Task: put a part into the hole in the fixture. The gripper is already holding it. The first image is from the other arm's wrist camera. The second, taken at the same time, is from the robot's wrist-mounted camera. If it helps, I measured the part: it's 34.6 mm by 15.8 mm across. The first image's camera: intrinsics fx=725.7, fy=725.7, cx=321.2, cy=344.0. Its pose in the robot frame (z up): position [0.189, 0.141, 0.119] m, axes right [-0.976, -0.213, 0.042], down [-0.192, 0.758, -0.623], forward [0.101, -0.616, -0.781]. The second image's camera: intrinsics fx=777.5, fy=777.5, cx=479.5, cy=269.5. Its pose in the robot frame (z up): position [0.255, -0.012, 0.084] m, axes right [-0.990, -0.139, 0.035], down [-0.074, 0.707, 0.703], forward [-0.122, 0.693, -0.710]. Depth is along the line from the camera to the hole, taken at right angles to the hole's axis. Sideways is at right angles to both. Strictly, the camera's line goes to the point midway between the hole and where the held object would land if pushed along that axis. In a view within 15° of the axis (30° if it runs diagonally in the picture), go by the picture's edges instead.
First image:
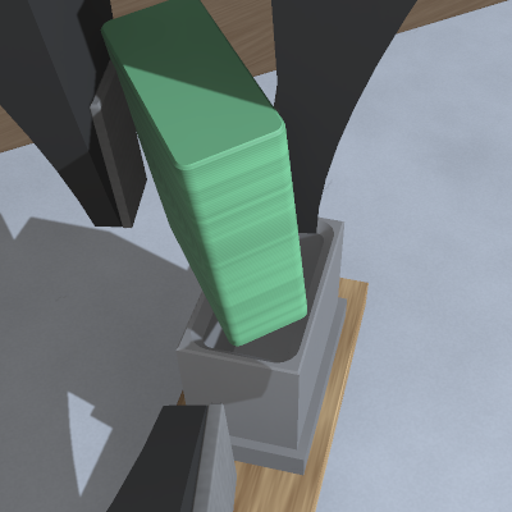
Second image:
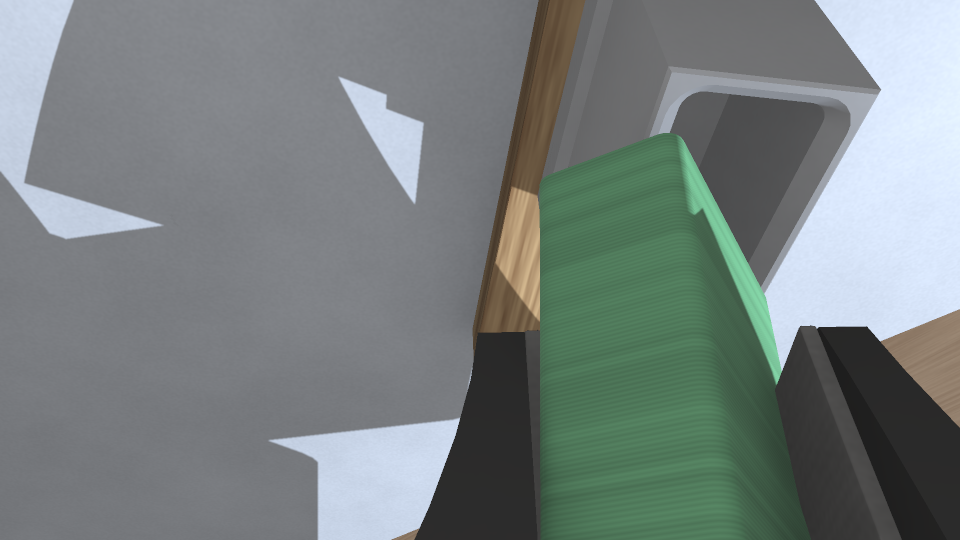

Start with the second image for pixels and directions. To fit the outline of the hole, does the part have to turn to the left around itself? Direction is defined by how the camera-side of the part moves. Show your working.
Across its leading end, its midline runs from (602, 263) to (725, 226)
Matched to the hole, that would run from (599, 237) to (723, 253)
So it's rolled about 39° to the left
Final answer: no

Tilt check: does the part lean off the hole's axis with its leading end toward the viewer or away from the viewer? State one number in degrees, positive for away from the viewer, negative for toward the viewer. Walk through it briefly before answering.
If it were straight, the part would be seen about 45° from end-on
It's seen about 52° from end-on
Its back end leans 52 - 45 = 7° away from the viewer, so its leading end points toward the viewer
Final answer: -7

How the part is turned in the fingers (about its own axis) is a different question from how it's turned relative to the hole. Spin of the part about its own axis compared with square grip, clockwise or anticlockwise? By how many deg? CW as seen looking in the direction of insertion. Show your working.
Across its leading end, its midline runs from (602, 263) to (725, 226)
Square in the fingers, that would run from (597, 244) to (726, 246)
So it's rolled about 29° anticlockwise
Final answer: anticlockwise, 29°

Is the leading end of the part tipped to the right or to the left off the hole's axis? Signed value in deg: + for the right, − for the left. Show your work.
Leading end at (661, 245)
30 mm back along its center line: (692, 494)
If it were straight, that would be at (729, 472)
The difference has a component of 43.4 px to the left
At about 11.09 px/mm, that's 43.4 / 11.09 = 3.9 mm
Its back end leans asin(3.9 / 30) = 7° that way, so its leading end points to the right
Final answer: 7

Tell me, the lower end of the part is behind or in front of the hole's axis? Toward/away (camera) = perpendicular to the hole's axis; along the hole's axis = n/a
in front

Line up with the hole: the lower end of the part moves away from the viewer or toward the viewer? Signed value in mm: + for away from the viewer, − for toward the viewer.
2.8

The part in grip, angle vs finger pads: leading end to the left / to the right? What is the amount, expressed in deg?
right, 3°

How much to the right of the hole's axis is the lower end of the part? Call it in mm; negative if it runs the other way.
-5.5
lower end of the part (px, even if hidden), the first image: (235, 266)
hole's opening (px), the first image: (267, 279)
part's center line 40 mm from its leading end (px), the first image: (194, 103)
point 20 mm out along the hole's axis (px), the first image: (265, 200)
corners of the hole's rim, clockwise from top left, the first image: (251, 214), (326, 227), (285, 356), (198, 338)
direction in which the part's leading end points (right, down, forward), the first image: [0.05, 0.51, 0.86]
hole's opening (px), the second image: (707, 232)
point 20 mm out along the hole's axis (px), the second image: (755, 363)
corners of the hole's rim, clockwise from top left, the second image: (690, 99), (838, 115), (721, 332), (604, 324)
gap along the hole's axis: 2.5 mm
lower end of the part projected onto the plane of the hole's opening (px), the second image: (657, 231)
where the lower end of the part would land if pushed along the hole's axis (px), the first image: (236, 275)

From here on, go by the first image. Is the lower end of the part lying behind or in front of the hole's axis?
behind
